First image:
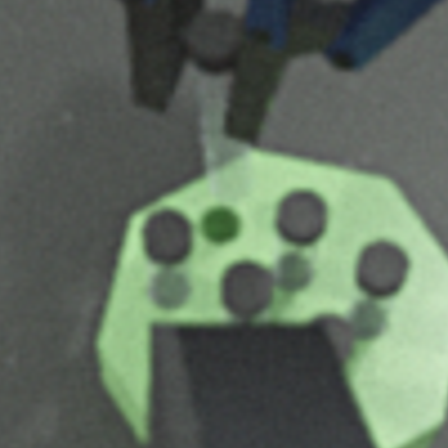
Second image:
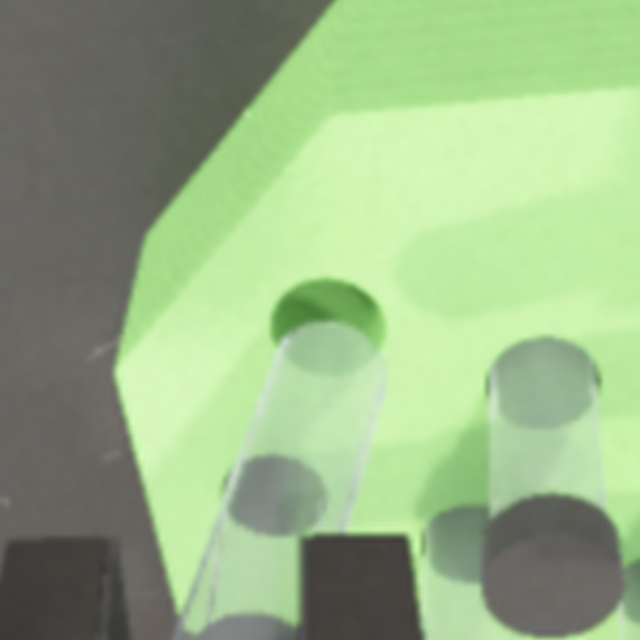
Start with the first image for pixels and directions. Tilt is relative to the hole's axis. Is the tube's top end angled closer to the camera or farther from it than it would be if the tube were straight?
It's angled farther from the camera.
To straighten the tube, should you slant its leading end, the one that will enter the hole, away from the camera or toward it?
away
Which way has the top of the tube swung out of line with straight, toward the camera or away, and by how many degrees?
Away from the camera, 5°
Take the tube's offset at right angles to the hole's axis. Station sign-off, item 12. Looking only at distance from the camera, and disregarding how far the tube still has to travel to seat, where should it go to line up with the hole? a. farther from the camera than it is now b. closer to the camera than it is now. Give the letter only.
b
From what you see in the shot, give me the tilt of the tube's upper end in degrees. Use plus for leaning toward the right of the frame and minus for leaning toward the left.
-6°
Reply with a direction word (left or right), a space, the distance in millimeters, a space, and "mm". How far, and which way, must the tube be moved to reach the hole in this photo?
left 2.2 mm
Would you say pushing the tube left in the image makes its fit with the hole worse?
No
